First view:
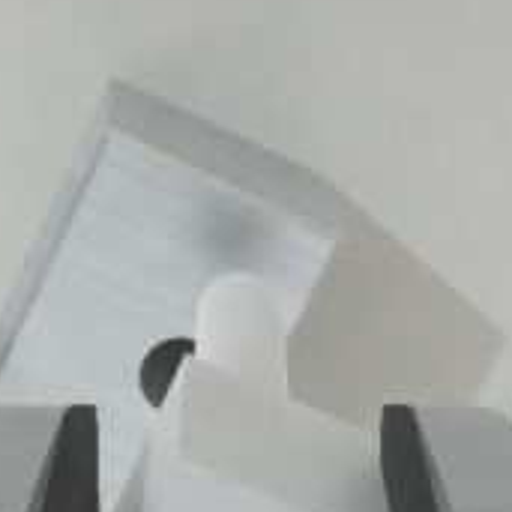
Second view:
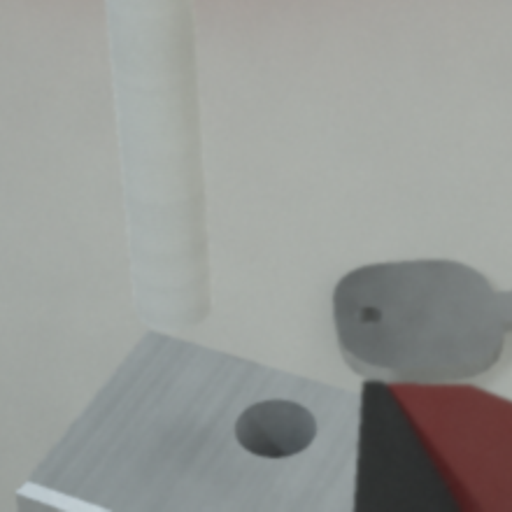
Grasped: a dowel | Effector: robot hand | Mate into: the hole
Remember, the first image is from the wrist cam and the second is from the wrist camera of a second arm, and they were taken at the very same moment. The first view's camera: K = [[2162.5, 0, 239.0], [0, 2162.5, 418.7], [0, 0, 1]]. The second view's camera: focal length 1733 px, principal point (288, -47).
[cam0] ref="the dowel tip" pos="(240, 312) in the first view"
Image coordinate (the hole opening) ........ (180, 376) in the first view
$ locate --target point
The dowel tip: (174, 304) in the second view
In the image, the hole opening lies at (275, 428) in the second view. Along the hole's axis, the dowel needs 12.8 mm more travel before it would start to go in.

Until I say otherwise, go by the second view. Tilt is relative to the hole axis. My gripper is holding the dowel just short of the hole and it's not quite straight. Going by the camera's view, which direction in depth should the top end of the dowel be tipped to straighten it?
Away from the camera
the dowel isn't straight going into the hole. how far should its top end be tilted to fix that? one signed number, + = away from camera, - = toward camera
+2.3°
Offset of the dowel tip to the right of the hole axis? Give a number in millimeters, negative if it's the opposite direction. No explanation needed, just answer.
-11
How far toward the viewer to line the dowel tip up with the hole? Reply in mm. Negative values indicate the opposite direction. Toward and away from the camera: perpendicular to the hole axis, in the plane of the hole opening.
7
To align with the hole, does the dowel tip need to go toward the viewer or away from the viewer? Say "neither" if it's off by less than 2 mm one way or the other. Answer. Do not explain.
toward
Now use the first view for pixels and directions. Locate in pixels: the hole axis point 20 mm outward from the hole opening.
(183, 434)
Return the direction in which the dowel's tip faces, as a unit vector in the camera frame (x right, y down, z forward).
[0.00, -0.31, 0.95]
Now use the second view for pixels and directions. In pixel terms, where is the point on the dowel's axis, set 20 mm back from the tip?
(162, 160)
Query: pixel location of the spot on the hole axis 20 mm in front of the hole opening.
(271, 286)
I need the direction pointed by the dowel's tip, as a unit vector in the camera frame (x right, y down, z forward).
[0.03, 0.86, 0.50]
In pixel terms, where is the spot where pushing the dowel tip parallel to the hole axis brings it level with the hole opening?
(179, 391)
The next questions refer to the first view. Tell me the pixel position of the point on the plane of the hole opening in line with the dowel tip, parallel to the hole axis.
(235, 281)
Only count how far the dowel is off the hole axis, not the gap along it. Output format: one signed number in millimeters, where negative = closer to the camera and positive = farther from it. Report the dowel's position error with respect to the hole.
-10
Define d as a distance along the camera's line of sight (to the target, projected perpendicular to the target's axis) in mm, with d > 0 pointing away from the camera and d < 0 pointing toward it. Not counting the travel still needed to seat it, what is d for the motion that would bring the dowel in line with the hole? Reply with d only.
10
